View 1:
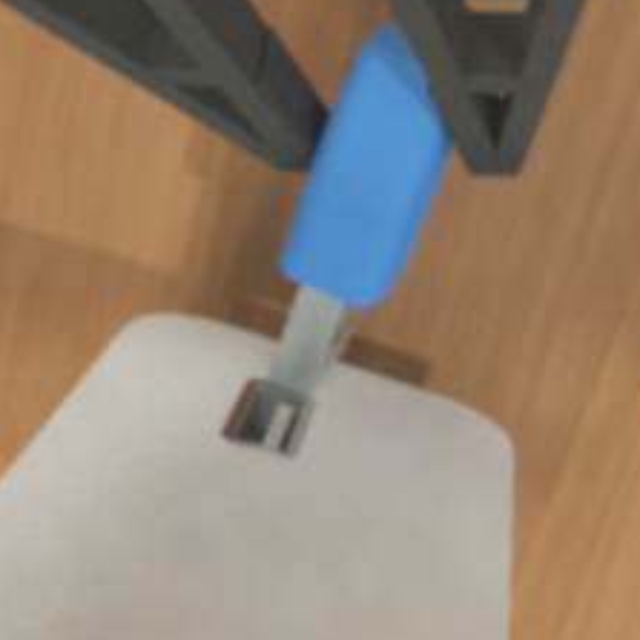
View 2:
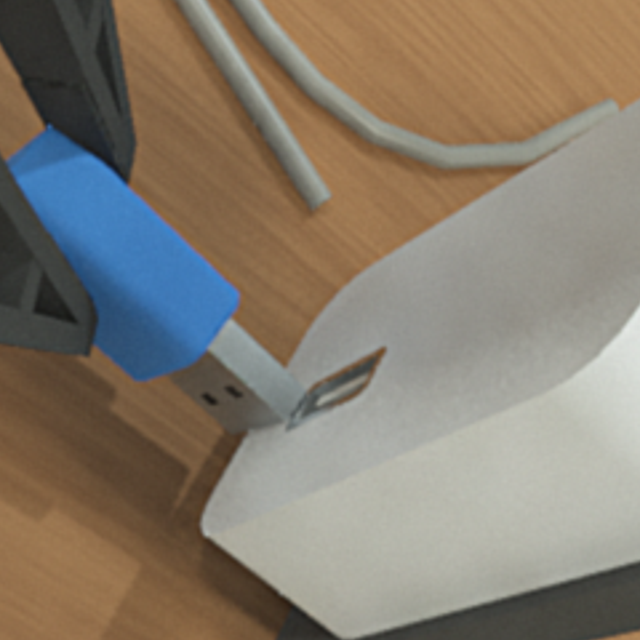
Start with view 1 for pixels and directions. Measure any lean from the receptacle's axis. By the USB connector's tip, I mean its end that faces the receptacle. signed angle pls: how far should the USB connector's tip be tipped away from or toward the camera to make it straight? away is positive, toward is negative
-4°
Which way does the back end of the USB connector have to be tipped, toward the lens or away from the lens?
Away from the lens
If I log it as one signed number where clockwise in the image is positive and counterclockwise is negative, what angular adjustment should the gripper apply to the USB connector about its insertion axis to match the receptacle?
-8°
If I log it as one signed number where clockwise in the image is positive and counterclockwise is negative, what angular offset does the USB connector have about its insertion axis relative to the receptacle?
8°
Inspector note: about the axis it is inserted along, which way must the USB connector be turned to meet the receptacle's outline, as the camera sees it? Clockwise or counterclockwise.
counterclockwise
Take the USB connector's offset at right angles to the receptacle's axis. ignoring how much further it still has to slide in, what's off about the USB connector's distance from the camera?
it's too far
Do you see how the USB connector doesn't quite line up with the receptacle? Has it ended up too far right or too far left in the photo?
It's ended up too far right.
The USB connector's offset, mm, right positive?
1.4 mm
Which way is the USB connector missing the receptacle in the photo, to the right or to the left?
It's missing it to the right.
